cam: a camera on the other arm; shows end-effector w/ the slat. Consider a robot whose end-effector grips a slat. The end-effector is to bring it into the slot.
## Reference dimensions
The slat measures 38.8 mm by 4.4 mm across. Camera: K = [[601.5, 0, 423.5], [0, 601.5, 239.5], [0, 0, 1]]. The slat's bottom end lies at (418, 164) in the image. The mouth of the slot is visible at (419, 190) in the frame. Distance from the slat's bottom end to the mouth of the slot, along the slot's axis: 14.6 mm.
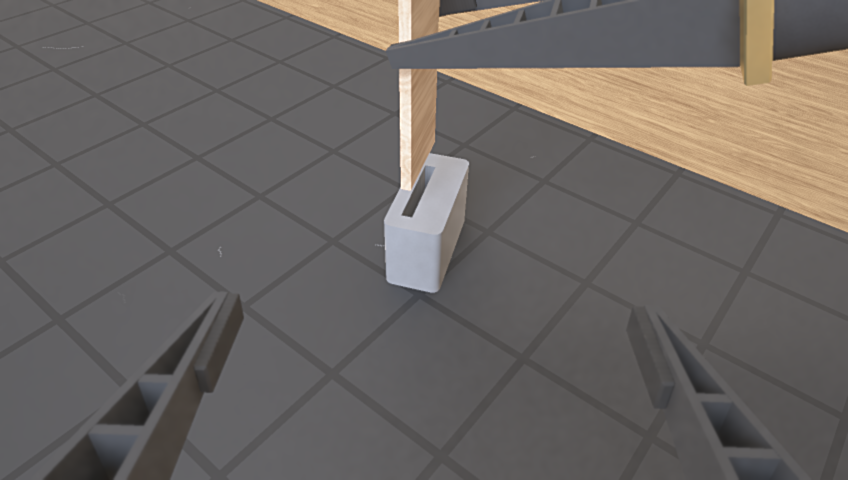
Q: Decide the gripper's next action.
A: It's lined up and straight, so slide it straight in.
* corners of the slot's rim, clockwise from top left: (425, 165), (435, 167), (412, 217), (400, 215)
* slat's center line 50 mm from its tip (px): (419, 60)
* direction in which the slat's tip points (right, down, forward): [-0.02, 0.73, 0.68]
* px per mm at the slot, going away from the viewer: 1.3
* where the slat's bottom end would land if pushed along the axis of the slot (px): (418, 190)
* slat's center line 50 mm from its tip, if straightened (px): (419, 60)
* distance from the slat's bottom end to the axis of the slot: 0.3 mm
